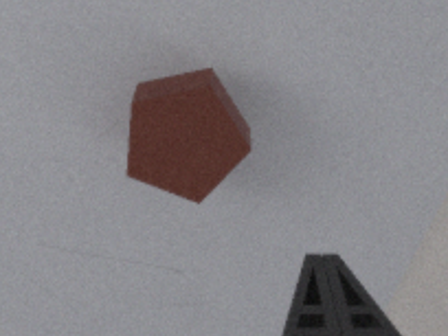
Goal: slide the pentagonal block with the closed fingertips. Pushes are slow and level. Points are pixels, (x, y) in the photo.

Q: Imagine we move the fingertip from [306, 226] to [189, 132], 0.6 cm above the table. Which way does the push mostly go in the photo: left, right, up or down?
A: left

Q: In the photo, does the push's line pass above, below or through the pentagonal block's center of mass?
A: Through it

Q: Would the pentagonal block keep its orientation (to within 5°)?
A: Yes
